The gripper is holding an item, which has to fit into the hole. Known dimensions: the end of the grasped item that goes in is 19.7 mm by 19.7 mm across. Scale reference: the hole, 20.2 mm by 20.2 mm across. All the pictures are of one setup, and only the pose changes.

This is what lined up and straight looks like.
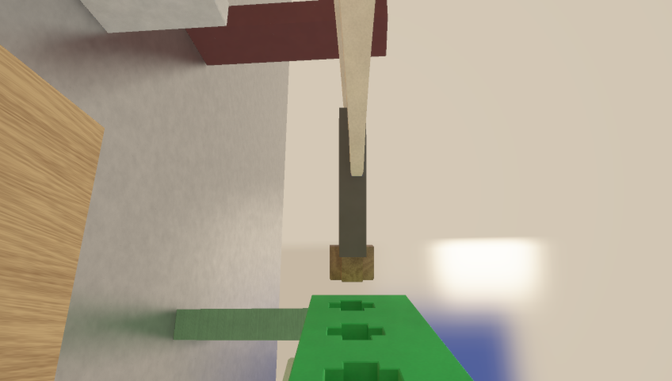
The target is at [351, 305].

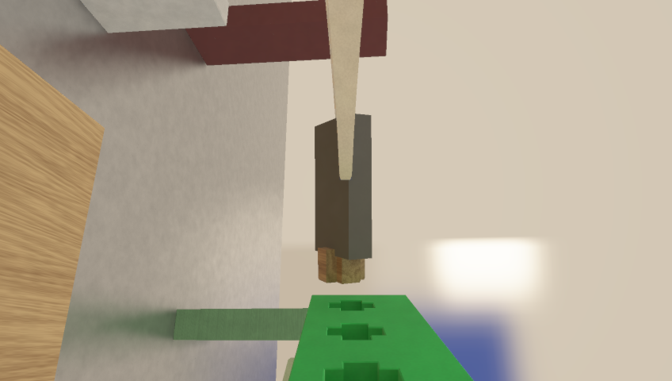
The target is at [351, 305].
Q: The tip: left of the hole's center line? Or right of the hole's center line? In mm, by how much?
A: 5 mm left
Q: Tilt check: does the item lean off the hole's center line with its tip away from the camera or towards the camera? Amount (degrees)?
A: 1 degree away
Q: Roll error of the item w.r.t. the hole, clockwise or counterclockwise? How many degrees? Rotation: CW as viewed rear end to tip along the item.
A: 25 degrees counterclockwise
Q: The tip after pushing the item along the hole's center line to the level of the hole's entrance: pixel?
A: [341, 302]

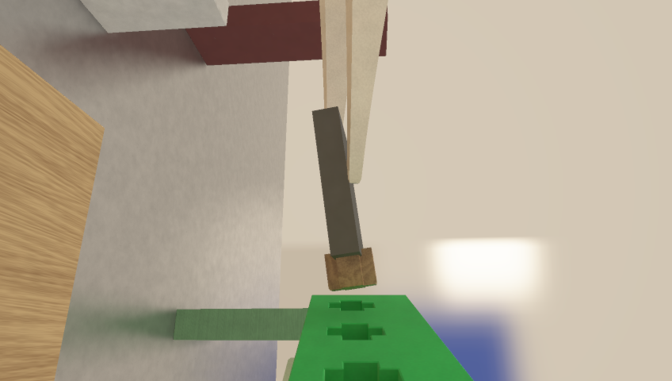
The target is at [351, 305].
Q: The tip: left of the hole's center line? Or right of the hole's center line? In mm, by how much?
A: 1 mm right
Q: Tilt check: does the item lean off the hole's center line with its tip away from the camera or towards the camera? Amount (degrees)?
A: 14 degrees towards
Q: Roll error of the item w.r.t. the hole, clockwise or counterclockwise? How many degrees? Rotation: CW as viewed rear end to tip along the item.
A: 6 degrees clockwise
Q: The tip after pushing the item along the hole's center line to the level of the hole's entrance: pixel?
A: [353, 314]

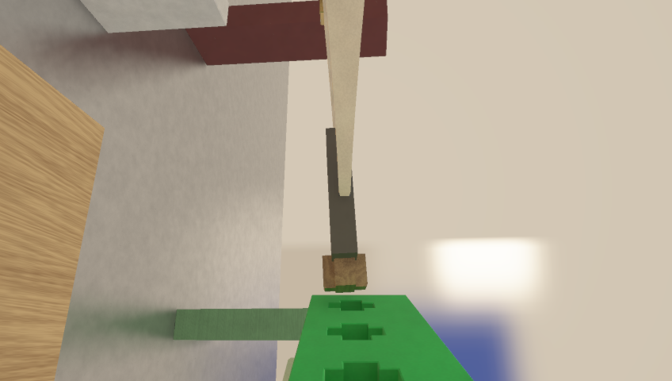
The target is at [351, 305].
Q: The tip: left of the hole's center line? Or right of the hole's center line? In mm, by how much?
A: 3 mm left
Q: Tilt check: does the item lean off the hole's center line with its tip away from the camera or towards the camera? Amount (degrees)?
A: 21 degrees towards
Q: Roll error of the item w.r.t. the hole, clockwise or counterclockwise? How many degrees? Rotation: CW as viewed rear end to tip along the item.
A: 1 degree counterclockwise
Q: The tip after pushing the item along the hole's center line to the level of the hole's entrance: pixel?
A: [345, 304]

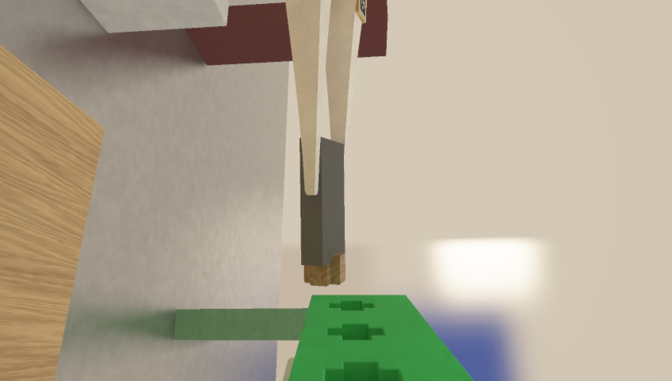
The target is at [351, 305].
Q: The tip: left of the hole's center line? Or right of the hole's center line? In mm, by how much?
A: 13 mm left
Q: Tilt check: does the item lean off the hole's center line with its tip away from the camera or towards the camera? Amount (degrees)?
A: 3 degrees away
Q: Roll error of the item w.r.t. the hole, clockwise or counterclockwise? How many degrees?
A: 18 degrees clockwise
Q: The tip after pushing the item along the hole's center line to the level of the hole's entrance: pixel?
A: [324, 291]

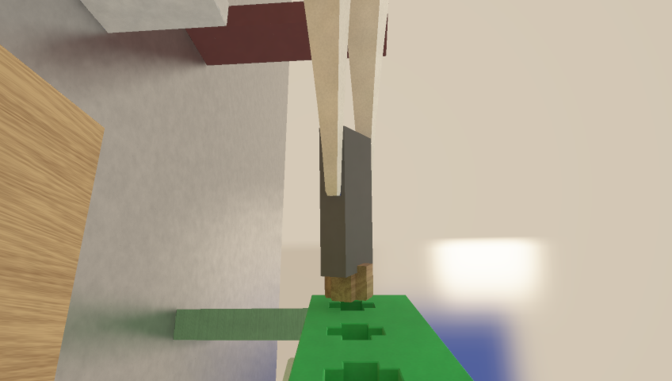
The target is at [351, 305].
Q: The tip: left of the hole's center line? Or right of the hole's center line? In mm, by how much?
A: 1 mm left
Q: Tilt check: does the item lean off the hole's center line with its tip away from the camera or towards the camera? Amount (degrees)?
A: 0 degrees
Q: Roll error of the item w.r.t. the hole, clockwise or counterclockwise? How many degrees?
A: 22 degrees clockwise
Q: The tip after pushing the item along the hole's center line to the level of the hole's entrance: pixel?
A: [349, 306]

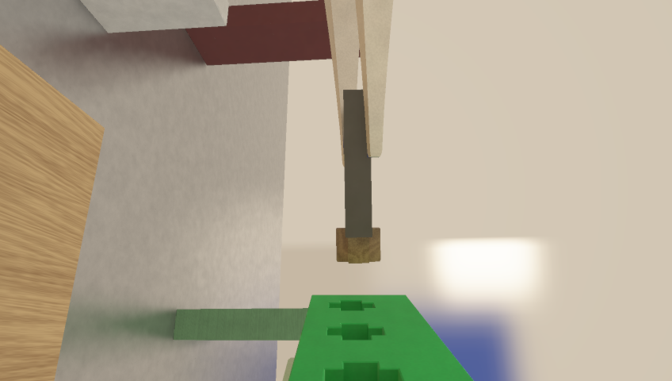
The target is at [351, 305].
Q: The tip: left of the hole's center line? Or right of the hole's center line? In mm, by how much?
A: 3 mm right
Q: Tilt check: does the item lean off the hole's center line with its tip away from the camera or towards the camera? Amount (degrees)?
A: 0 degrees
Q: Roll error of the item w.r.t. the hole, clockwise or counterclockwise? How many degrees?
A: 2 degrees clockwise
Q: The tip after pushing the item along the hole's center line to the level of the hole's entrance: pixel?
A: [358, 304]

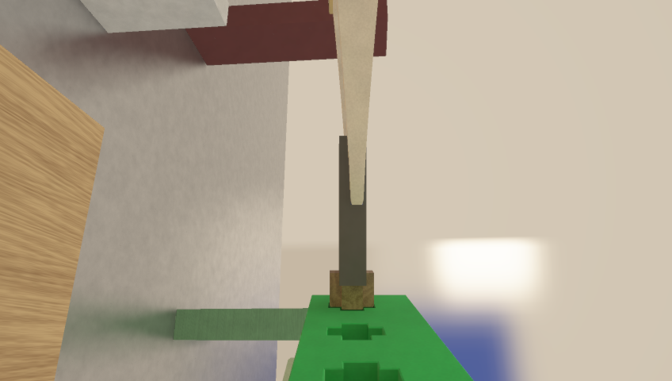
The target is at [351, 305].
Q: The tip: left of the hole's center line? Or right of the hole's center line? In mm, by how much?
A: 0 mm
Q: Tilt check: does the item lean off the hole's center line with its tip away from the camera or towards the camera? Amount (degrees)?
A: 0 degrees
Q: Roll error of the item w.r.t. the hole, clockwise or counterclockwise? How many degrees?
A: 0 degrees
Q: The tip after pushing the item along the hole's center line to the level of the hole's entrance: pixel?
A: [351, 305]
